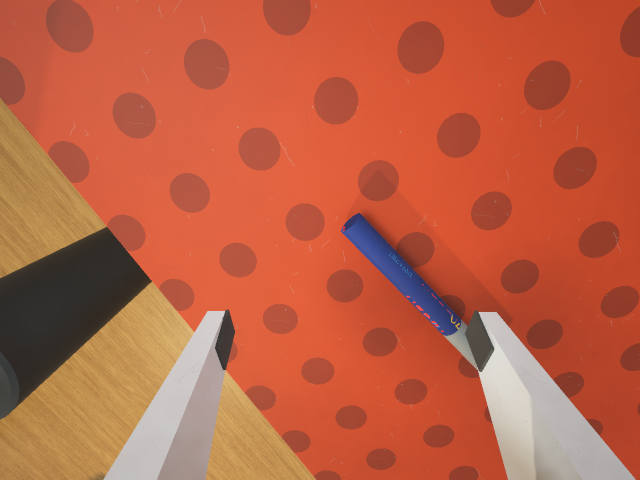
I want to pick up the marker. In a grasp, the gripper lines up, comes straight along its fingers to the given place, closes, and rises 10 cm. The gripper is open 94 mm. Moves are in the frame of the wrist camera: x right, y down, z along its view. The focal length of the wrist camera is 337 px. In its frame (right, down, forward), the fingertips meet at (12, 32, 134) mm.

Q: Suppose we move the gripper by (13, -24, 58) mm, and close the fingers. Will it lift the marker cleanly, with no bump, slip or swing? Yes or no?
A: No
